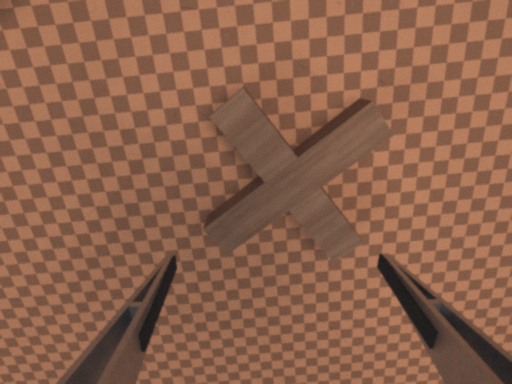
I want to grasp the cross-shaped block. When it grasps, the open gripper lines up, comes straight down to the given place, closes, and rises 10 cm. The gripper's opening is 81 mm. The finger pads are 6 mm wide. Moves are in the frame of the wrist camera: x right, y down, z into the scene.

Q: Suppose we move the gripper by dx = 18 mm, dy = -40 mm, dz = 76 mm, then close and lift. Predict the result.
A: It's held firmly, and lifts cleanly.

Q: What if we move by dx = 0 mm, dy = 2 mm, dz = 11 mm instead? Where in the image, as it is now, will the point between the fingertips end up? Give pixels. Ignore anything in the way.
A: (275, 259)

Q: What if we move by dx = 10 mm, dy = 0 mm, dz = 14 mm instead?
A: (297, 253)

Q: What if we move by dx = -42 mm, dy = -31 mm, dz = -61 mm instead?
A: (89, 177)

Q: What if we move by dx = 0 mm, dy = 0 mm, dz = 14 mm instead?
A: (275, 254)

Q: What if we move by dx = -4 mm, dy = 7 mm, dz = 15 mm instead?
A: (265, 269)

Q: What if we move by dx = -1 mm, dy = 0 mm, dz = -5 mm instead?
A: (276, 263)

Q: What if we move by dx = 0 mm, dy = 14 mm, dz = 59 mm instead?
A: (270, 261)

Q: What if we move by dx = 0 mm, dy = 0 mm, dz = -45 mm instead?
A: (290, 302)
